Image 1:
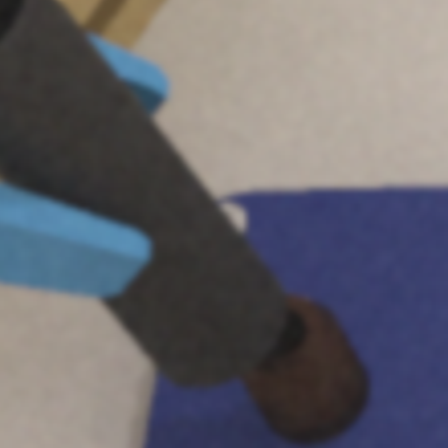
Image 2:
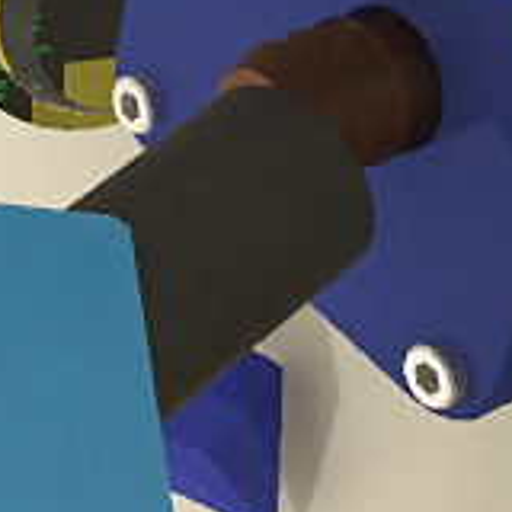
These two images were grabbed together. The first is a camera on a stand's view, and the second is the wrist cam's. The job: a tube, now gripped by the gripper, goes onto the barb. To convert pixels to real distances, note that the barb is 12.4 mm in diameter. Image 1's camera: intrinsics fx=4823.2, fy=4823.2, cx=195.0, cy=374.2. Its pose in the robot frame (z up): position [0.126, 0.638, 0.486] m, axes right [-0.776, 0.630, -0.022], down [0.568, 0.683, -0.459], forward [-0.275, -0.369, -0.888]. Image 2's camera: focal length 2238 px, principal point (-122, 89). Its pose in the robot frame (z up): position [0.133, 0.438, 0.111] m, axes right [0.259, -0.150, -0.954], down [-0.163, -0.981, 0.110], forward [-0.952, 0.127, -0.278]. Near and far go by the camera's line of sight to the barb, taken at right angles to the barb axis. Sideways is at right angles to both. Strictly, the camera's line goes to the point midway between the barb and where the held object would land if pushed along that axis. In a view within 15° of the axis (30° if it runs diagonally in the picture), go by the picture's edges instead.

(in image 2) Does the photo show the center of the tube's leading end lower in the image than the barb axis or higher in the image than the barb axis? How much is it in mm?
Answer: 4.3 mm lower
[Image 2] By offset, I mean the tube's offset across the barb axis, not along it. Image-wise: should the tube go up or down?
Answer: Up
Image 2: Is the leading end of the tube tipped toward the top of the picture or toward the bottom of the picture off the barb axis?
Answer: up
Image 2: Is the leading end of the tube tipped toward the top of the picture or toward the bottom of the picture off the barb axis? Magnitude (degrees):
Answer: 13 deg up
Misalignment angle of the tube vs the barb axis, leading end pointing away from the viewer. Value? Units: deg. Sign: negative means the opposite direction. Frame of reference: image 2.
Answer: +2
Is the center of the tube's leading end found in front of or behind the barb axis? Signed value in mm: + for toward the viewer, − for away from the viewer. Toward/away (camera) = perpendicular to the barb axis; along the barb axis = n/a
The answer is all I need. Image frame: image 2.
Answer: +4.0
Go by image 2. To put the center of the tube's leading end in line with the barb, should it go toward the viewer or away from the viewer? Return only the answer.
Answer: away
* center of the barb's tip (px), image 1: (279, 333)
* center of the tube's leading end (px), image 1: (221, 328)
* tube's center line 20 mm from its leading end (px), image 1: (132, 218)
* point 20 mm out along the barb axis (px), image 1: (222, 238)
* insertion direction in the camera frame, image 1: [0.30, 0.48, 0.83]
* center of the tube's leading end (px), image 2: (289, 176)
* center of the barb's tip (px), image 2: (256, 128)
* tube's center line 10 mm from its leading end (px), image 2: (203, 244)
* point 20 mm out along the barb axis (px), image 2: (48, 208)
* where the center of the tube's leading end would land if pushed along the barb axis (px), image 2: (307, 169)
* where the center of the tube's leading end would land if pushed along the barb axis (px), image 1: (226, 337)
